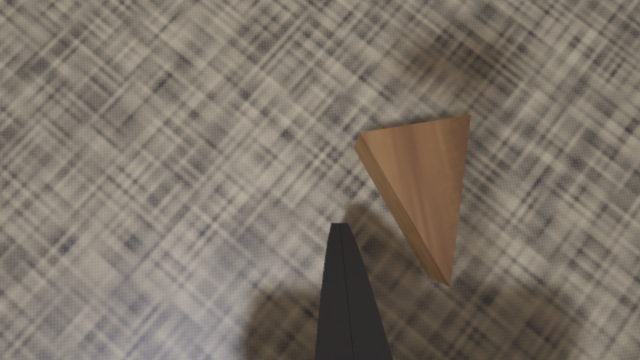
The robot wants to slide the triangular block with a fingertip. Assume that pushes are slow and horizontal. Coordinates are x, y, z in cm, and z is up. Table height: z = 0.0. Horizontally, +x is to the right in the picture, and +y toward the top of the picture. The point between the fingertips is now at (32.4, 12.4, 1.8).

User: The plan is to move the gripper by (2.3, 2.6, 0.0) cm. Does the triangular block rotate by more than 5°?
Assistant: Yes
